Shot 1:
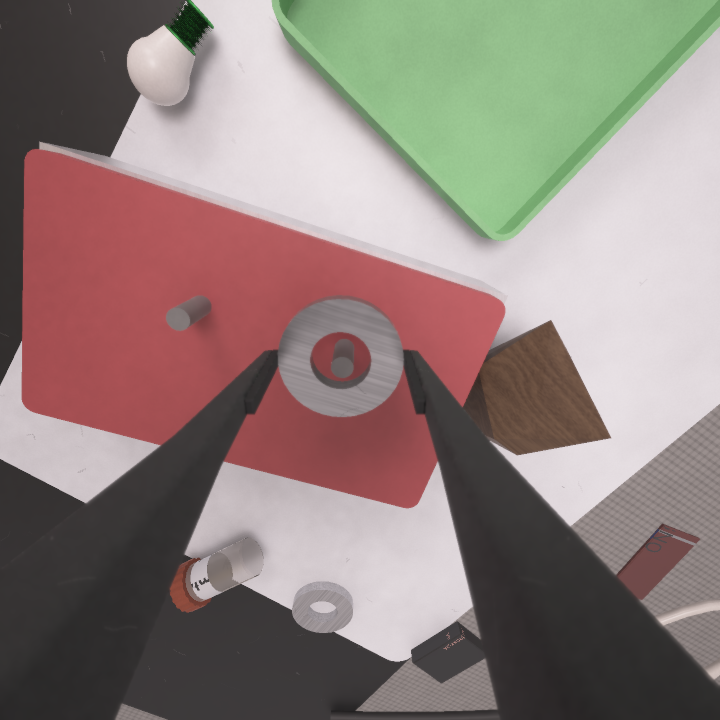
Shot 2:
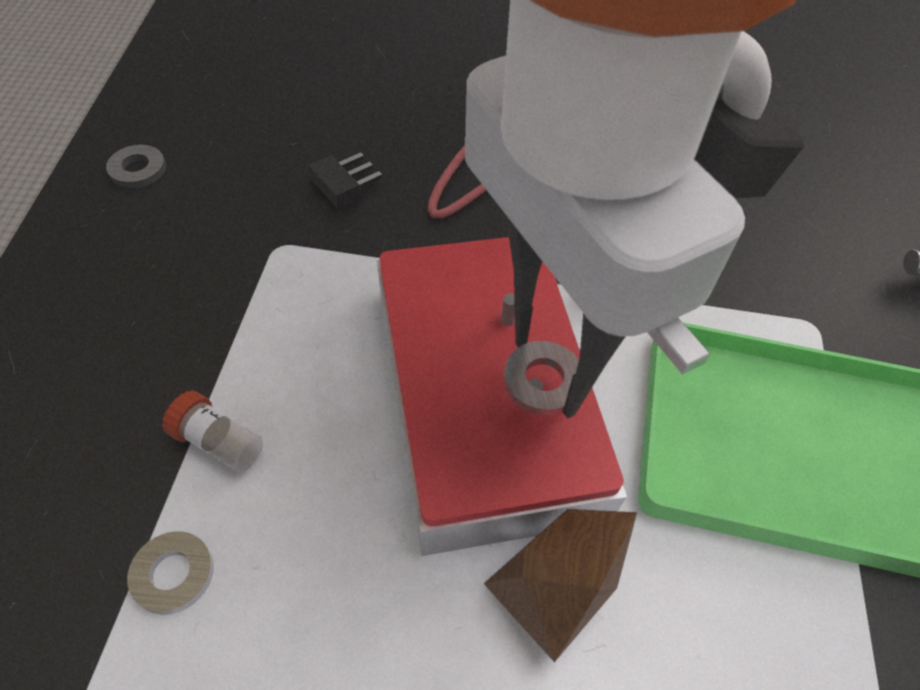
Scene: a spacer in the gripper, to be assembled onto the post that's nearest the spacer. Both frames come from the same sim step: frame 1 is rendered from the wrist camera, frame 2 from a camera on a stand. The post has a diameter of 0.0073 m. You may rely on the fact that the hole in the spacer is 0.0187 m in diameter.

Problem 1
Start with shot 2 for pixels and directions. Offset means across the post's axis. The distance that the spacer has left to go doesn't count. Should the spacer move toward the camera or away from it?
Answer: toward
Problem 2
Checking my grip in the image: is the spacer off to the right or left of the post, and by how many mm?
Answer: Right, 3.2 mm
